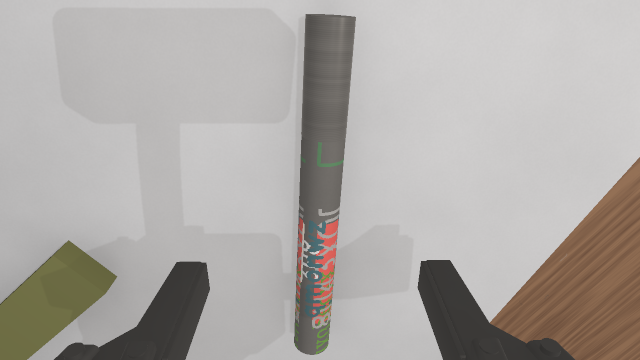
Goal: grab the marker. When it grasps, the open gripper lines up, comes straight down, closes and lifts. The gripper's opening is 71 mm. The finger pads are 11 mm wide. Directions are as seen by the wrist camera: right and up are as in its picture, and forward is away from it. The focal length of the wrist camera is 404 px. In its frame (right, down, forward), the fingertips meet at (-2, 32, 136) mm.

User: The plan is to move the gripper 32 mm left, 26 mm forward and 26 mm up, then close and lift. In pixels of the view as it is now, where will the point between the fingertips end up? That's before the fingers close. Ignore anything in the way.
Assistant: (235, 195)

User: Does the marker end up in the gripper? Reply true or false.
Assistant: false
